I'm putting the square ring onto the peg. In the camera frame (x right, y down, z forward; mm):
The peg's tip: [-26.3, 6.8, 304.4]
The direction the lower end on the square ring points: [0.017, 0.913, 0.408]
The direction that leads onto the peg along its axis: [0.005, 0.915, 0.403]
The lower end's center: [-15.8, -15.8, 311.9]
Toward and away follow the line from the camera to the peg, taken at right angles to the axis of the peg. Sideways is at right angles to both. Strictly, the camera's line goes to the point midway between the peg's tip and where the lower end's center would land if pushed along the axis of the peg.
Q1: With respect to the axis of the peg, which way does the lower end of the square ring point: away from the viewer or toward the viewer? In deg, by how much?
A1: 0°
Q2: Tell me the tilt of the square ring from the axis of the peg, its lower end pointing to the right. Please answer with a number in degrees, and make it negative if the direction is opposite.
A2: +1
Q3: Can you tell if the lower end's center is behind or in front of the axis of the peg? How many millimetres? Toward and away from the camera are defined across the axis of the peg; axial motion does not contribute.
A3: Behind, 15.2 mm
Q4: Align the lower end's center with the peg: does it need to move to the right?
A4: No
